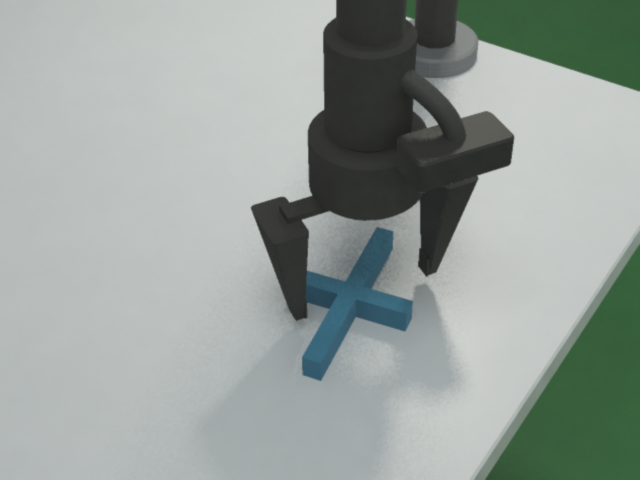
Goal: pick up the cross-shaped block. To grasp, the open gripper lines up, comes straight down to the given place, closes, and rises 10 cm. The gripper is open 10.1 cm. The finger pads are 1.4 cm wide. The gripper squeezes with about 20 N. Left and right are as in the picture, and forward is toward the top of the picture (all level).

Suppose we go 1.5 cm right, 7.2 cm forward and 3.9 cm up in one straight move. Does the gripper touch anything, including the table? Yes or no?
No
